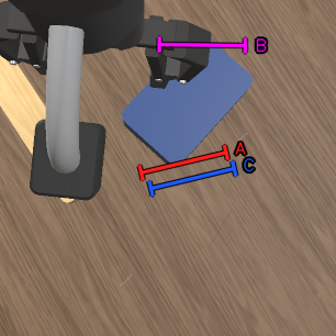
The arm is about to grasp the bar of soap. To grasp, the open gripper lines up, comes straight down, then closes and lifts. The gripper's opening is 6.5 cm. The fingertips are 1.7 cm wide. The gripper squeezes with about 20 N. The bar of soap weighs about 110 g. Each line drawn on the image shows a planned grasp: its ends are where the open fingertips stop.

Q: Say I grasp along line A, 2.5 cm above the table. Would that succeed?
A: No
